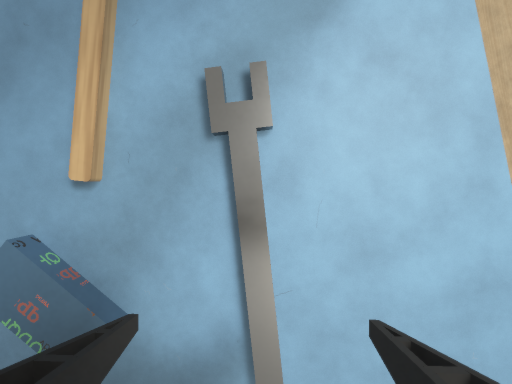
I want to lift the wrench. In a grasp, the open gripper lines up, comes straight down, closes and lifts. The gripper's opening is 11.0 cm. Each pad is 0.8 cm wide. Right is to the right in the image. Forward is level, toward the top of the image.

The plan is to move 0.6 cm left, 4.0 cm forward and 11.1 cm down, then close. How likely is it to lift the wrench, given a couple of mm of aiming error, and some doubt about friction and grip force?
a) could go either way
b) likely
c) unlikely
b
